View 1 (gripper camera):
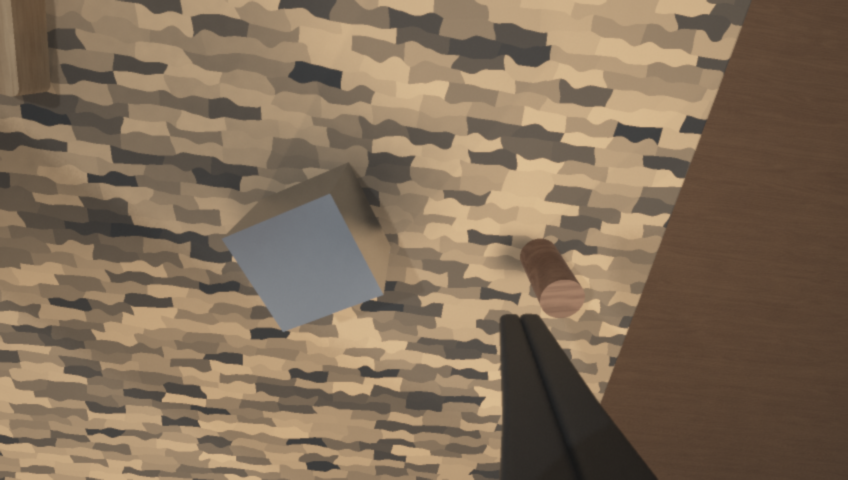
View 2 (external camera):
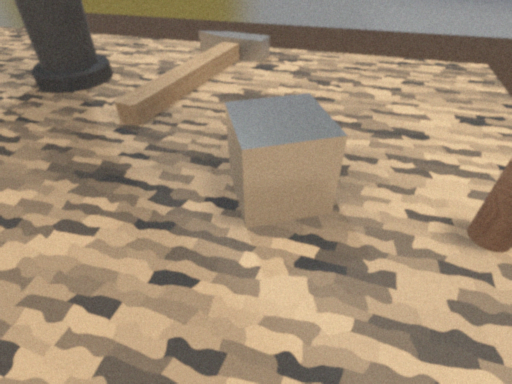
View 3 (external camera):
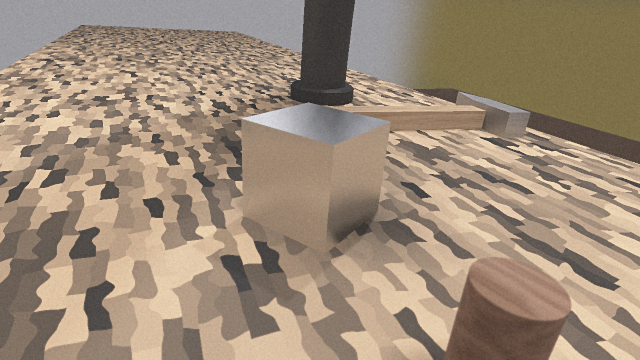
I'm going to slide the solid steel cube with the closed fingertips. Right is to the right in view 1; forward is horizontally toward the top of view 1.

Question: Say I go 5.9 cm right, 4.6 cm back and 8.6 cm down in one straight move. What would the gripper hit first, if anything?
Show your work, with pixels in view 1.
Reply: Path of the gripper's tip: (519, 320) to (586, 300)
Height above the table: 13.0 cm to 4.4 cm
After 10.2 cm, a finger hits the wooden cylinder at (572, 306).
Answer: The wooden cylinder
